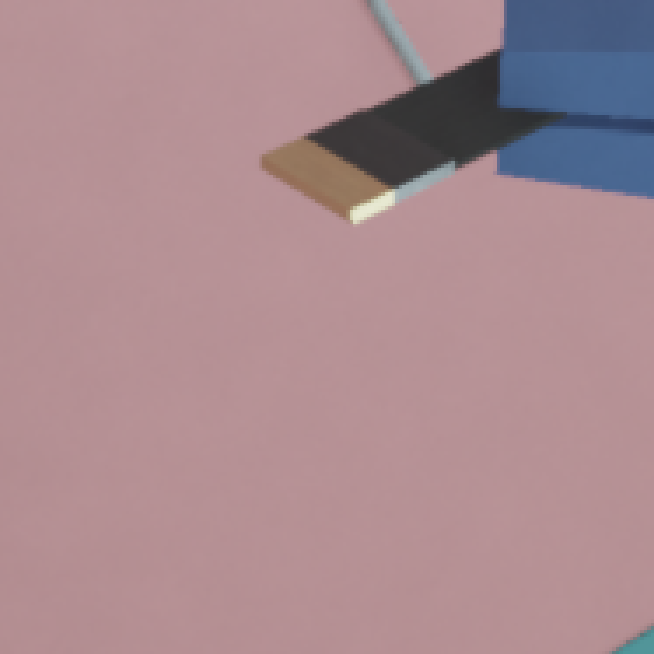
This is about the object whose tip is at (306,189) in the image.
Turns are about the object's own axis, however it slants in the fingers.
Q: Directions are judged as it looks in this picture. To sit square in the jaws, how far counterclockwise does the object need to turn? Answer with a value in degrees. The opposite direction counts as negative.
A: -4
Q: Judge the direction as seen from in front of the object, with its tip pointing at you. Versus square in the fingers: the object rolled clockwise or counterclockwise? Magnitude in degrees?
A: Counterclockwise, 4 degrees
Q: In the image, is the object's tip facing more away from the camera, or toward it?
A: Toward
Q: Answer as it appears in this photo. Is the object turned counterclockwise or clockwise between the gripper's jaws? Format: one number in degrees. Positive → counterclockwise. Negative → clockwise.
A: 4
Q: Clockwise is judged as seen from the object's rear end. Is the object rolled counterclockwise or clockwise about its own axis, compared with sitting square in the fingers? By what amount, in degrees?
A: Clockwise, 4 degrees
